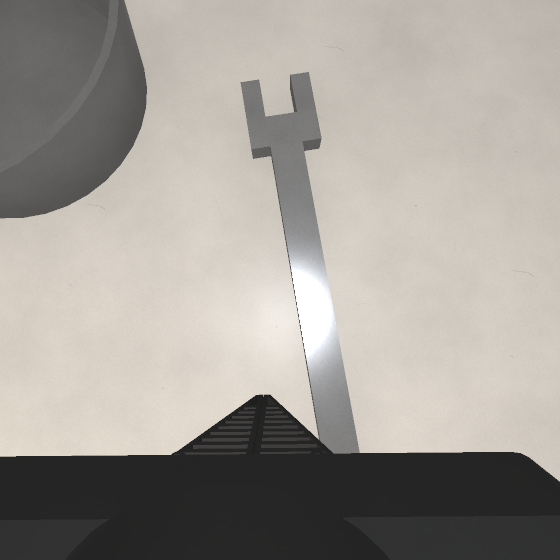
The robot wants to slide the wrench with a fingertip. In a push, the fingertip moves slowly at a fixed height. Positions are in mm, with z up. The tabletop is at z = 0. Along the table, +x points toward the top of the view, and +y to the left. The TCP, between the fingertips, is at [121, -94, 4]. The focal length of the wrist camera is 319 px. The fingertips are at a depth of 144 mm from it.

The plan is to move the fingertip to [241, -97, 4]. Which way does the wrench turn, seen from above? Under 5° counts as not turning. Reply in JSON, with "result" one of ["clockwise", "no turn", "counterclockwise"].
{"result": "no turn"}

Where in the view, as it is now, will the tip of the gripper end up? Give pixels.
[270, 151]

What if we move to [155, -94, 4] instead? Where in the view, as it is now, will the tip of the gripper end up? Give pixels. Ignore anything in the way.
[263, 324]

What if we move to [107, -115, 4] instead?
[311, 433]
